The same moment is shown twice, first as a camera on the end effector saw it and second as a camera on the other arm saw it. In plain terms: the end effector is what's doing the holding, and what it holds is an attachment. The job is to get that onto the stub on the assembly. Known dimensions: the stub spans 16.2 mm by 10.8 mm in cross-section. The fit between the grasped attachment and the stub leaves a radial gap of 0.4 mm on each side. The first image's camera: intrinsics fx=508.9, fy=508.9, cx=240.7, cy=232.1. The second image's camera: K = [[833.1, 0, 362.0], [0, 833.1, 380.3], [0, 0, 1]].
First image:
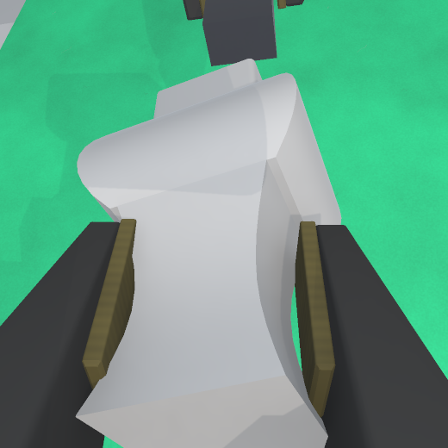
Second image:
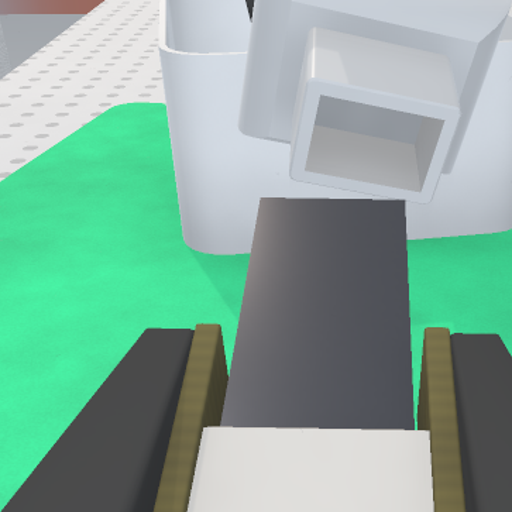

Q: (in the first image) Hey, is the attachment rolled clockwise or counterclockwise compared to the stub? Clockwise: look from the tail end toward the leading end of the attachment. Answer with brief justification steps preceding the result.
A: Across its leading end, its midline runs from (172,121) to (266,89)
Matched to the stub, that would run from (169,113) to (268,98)
So it's rolled about 13° counterclockwise
Final answer: counterclockwise

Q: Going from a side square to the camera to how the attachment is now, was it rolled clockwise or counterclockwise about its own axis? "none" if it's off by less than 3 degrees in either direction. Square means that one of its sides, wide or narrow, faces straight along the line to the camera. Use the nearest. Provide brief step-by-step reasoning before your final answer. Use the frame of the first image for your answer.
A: Across its leading end, its midline runs from (172,121) to (266,89)
Square to the camera, that would run from (167,104) to (268,107)
So it's rolled about 23° counterclockwise
Final answer: counterclockwise

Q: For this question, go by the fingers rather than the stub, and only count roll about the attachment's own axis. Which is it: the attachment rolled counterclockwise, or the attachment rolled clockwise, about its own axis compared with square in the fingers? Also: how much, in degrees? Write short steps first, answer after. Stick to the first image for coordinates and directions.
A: Across its leading end, its midline runs from (172,121) to (266,89)
Square in the fingers, that would run from (167,106) to (268,105)
So it's rolled about 21° counterclockwise
Final answer: counterclockwise, 21 degrees

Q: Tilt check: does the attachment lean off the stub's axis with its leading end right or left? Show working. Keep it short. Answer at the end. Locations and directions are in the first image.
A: Leading end at (218,106)
50 mm back along its center line: (216,307)
If it were straight, that would be at (203,311)
The difference has a component of 12.3 px right
At about 7.03 px/mm, that's 12.3 / 7.03 = 1.7 mm
Its tail end leans asin(1.7 / 50) = 2° that way, so its leading end points left
Final answer: left

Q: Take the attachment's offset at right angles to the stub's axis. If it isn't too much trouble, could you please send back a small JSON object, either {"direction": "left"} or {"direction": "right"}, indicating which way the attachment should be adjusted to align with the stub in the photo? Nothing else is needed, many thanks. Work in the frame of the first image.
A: {"direction": "right"}

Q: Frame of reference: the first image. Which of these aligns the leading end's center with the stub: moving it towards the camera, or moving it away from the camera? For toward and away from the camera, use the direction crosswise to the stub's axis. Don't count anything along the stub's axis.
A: towards

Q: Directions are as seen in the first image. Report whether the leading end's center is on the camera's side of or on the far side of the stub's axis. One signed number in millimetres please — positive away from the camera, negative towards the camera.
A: 2.2

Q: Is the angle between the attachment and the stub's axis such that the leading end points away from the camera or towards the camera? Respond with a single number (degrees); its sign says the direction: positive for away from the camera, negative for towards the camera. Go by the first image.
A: 1
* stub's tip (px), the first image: (240,41)
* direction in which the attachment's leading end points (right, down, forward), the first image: [-0.02, -0.74, 0.67]
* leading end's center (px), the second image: (373,146)
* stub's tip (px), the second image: (333,238)
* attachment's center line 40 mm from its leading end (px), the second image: (364,21)
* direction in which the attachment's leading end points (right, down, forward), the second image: [0.03, 0.72, -0.69]
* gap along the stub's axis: 23.1 mm
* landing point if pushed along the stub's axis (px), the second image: (372,247)
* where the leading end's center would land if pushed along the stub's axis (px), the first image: (222,48)
